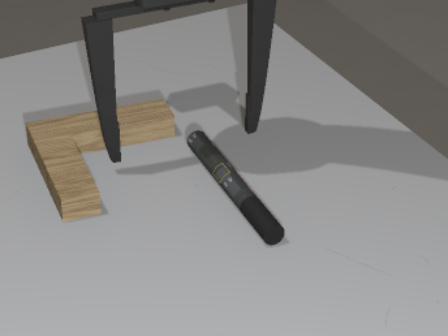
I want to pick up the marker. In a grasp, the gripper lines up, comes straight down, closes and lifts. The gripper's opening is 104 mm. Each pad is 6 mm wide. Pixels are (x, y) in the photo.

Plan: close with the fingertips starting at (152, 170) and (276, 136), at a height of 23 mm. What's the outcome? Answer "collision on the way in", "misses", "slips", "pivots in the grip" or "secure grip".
misses
